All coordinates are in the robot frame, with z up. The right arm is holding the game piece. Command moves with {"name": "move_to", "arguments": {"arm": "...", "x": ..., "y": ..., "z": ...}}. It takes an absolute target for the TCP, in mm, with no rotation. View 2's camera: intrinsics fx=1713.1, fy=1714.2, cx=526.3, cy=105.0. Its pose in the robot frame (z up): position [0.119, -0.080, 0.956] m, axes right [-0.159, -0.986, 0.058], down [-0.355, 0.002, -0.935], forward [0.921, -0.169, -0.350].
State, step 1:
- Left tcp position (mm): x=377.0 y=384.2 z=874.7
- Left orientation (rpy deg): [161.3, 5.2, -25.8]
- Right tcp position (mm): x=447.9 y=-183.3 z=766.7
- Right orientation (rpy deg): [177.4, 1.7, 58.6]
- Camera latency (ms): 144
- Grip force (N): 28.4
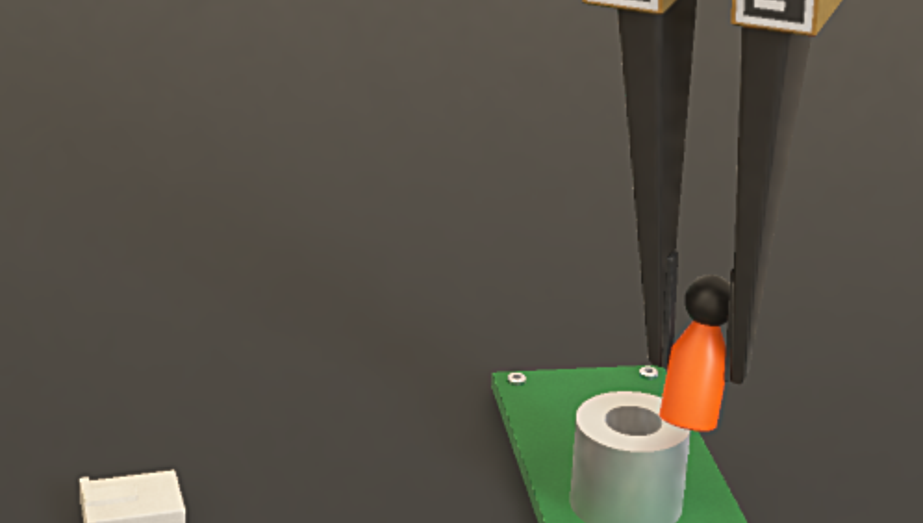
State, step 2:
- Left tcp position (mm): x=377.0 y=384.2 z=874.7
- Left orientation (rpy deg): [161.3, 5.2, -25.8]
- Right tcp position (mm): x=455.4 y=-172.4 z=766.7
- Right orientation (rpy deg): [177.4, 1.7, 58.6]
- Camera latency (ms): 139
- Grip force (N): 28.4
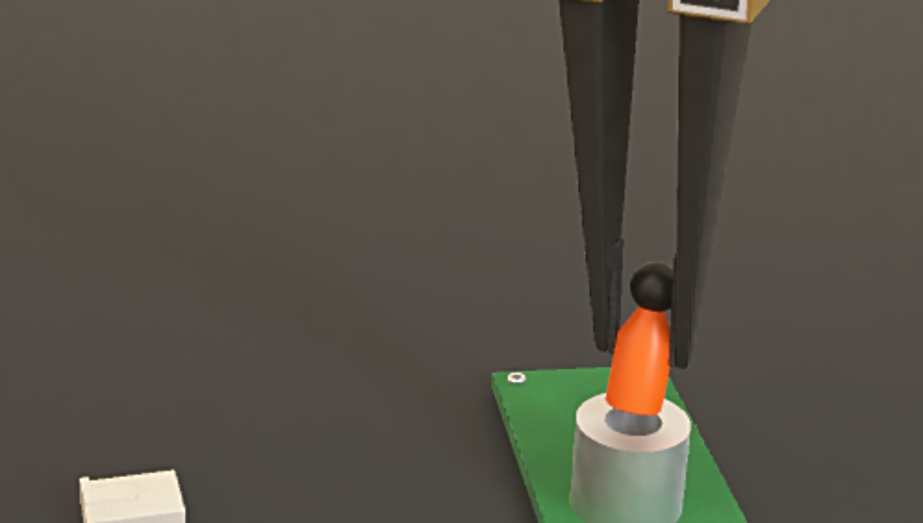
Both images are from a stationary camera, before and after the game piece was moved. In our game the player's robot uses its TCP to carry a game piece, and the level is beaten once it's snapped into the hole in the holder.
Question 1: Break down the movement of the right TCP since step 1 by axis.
x=7.5 y=10.9 z=0.0

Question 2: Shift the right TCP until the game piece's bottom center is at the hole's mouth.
{"name": "move_to", "arguments": {"arm": "right", "x": 457.0, "y": -173.2, "z": 762.1}}

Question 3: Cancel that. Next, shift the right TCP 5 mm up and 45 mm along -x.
{"name": "move_to", "arguments": {"arm": "right", "x": 410.4, "y": -172.4, "z": 771.7}}
